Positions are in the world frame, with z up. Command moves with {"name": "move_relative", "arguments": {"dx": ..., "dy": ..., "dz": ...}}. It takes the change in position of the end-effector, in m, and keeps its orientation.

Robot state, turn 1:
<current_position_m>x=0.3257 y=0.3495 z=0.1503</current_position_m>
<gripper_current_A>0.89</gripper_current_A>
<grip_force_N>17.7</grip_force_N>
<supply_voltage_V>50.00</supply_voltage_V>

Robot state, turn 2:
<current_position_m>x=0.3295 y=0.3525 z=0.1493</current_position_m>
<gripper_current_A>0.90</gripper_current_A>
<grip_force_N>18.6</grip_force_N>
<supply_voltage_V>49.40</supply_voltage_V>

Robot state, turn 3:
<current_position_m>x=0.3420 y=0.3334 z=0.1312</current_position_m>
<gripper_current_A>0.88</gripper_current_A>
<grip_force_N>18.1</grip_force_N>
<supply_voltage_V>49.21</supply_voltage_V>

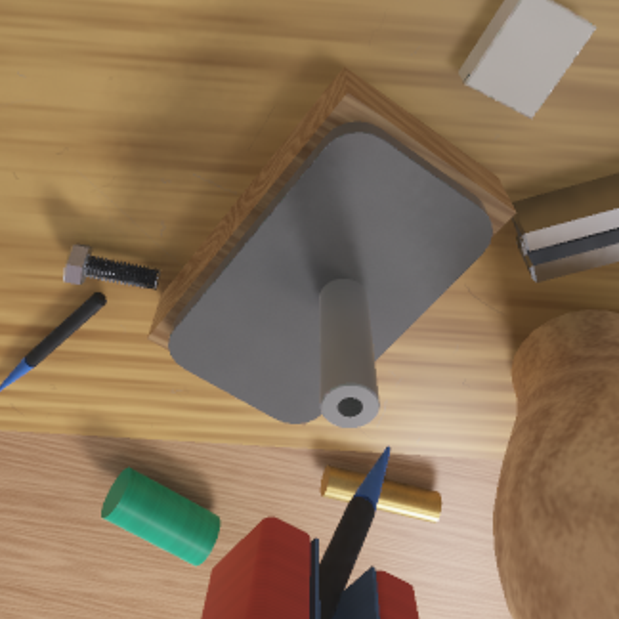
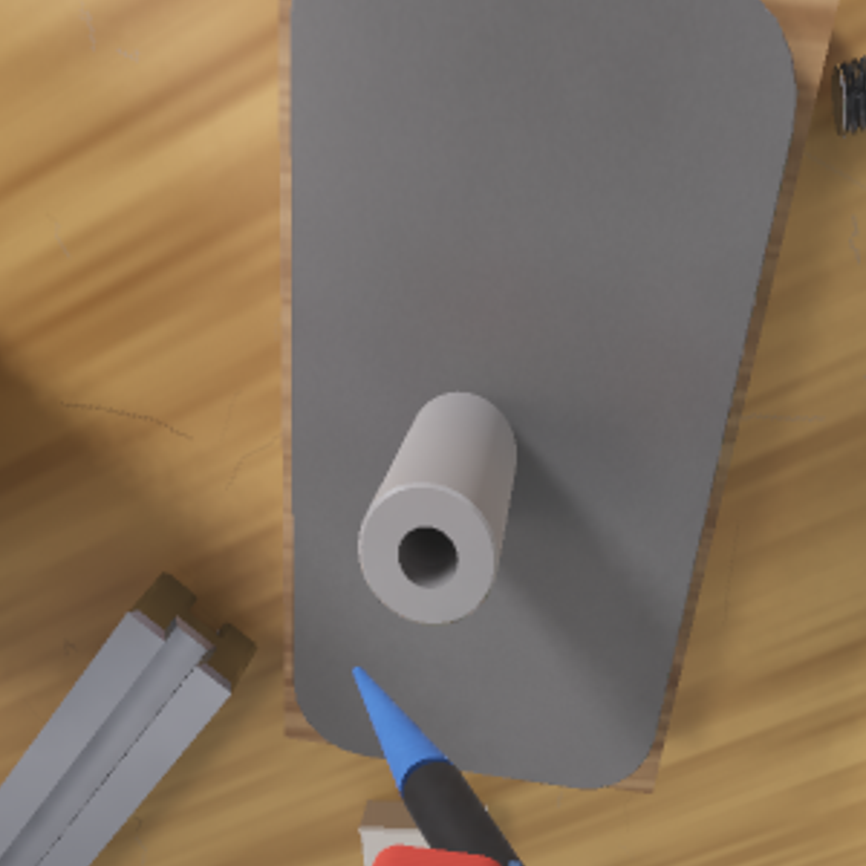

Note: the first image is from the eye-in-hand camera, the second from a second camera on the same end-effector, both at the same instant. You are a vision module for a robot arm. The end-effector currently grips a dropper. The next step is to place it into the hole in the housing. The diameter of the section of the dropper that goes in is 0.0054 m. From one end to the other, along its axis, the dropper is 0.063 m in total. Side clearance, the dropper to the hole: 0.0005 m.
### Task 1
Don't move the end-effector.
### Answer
{"name": "move_relative", "arguments": {"dx": 0.0000, "dy": 0.0000, "dz": 0.0000}}
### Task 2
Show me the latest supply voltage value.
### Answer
49.21 V
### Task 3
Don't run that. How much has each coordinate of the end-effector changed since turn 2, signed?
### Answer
x=0.0125 y=-0.0191 z=-0.0181
